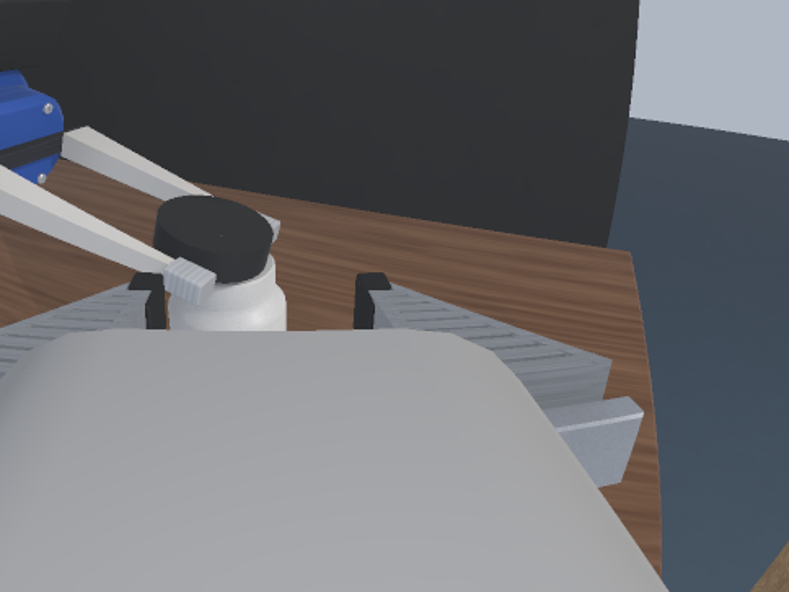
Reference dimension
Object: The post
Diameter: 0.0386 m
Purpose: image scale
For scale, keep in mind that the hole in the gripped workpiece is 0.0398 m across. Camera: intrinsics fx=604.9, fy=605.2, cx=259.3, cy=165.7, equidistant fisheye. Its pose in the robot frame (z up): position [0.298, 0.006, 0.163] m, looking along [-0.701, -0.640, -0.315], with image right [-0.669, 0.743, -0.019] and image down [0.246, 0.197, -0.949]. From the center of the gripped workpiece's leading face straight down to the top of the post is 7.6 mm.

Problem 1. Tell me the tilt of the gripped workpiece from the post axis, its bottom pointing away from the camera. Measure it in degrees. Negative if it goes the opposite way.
4.7
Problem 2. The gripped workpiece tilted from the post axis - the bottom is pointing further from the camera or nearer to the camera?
Further
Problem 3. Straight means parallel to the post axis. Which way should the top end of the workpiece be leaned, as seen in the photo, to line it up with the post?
Left
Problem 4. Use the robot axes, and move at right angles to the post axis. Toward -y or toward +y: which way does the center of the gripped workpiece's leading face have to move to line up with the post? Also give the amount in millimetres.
+y, 0.5 mm
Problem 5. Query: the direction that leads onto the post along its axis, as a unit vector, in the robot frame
[0.00, 0.00, -1.00]
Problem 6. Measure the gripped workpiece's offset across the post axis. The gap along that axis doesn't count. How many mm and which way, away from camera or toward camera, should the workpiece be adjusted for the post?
4.4 mm away from the camera.
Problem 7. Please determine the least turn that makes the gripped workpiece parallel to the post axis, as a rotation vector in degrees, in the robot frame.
[12, 7, 0]
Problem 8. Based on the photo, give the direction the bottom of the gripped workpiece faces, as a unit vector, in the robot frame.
[0.11, -0.21, -0.97]
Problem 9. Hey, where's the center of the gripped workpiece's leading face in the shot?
[209, 250]
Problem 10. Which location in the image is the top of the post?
[224, 262]
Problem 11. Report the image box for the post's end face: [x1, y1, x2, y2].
[177, 242, 272, 286]
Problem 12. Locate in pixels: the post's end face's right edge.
[272, 260]
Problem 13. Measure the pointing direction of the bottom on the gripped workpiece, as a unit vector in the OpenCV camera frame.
[-0.22, 0.91, 0.36]
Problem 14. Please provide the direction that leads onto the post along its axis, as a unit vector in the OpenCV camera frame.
[0.02, 0.95, 0.31]
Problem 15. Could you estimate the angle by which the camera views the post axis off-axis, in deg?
62.6 deg
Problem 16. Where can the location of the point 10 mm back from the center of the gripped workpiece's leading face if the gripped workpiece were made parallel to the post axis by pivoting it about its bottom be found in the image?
[208, 226]
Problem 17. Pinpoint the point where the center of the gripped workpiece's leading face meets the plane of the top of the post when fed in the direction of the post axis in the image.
[210, 268]
